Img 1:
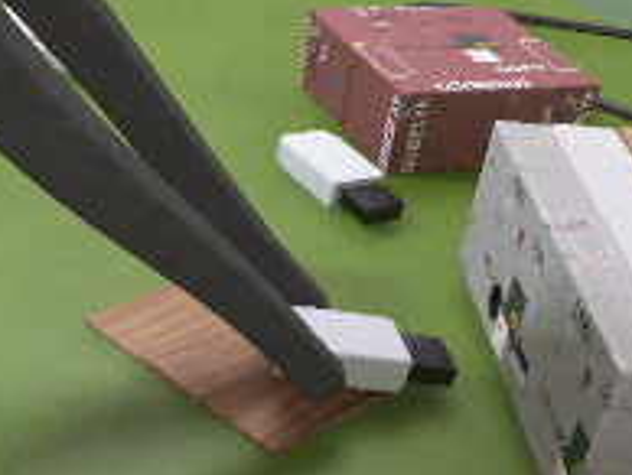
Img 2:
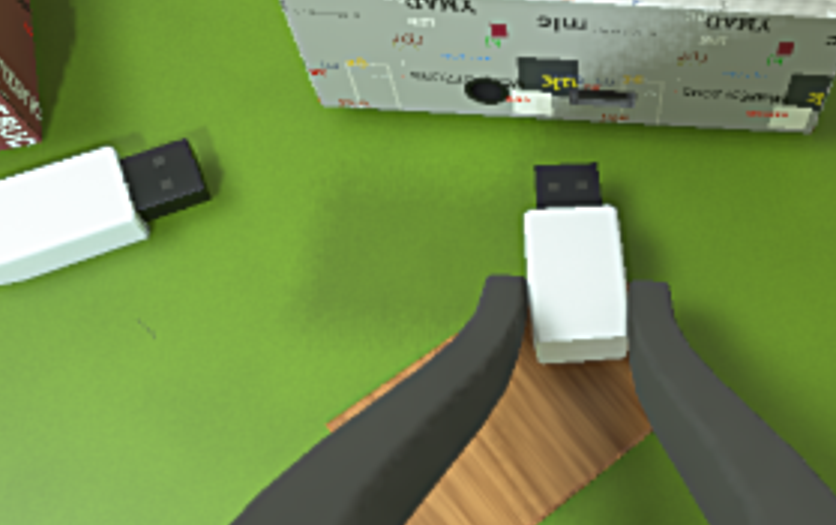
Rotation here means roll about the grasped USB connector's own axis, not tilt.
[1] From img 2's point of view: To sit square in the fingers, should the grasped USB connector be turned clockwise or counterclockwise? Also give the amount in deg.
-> clockwise, 0.5°
